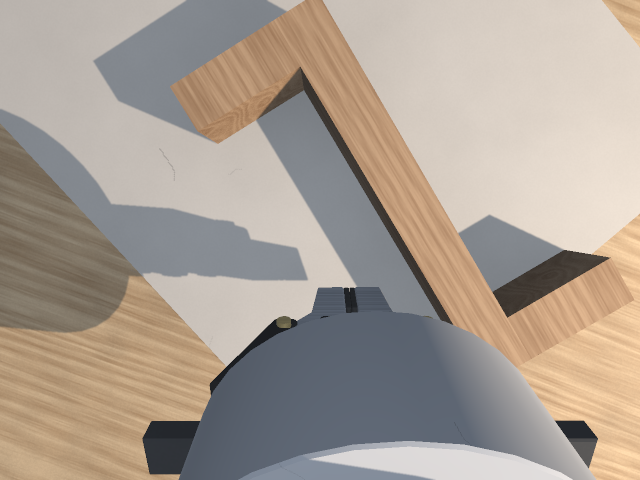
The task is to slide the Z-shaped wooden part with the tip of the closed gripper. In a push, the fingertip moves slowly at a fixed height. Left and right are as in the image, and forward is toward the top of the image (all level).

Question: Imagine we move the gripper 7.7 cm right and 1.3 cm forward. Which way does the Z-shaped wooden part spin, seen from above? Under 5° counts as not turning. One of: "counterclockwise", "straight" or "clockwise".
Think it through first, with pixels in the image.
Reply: The push goes from (348, 301) to (551, 268).
In the image, it goes mostly right.
The center of mass is at (398, 196). Projected to the push's height, it's at (403, 195).
The push's line passes below the center of mass.
Pushing right, below the center of mass, turns it counterclockwise.
Answer: counterclockwise
